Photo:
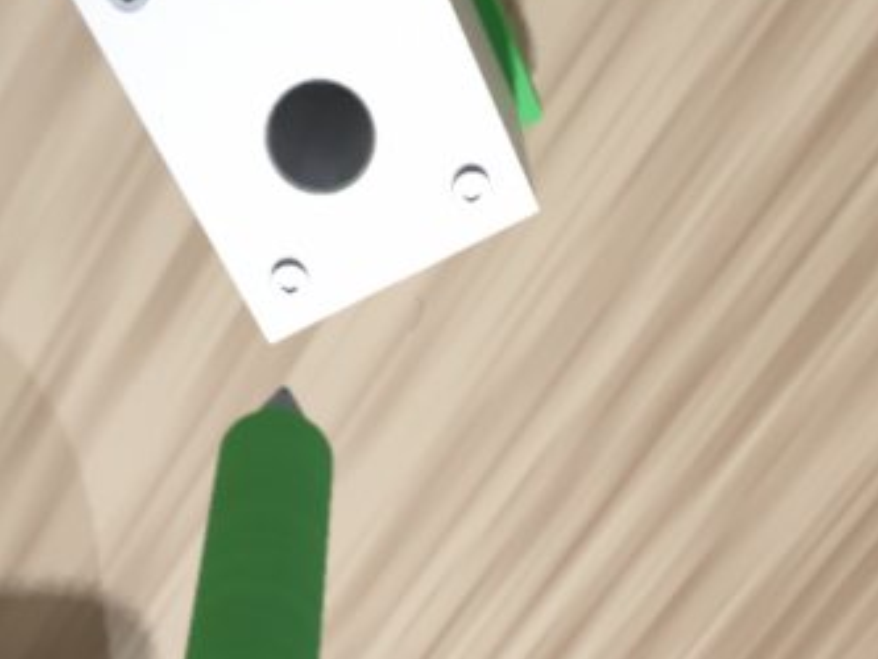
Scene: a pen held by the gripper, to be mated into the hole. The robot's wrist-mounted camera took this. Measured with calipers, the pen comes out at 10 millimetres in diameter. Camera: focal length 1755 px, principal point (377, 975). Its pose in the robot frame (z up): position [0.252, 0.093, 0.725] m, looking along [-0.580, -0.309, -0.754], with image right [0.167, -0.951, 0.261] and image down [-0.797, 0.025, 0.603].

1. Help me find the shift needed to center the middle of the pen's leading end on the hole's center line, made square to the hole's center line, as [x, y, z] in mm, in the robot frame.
[6.2, -1.8, 1.5]
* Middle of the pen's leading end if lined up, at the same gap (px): (317, 329)

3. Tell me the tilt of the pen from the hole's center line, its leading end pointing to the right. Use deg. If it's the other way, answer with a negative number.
2

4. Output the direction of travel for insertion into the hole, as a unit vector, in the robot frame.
[0.17, -0.22, -0.96]

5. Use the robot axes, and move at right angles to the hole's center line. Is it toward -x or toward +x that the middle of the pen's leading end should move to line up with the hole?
+x
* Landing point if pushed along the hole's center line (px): (292, 194)

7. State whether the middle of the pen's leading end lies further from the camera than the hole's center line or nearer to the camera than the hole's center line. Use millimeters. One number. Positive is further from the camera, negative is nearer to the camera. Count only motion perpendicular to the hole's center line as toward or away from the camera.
6.0

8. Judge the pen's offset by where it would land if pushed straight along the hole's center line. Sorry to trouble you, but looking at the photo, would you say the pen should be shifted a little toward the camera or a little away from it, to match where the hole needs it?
toward
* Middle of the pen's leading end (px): (284, 391)
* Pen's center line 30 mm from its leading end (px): (263, 570)
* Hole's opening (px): (320, 137)
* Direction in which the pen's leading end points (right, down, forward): [0.02, -0.71, 0.71]
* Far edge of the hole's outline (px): (318, 191)
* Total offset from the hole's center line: 6.7 mm
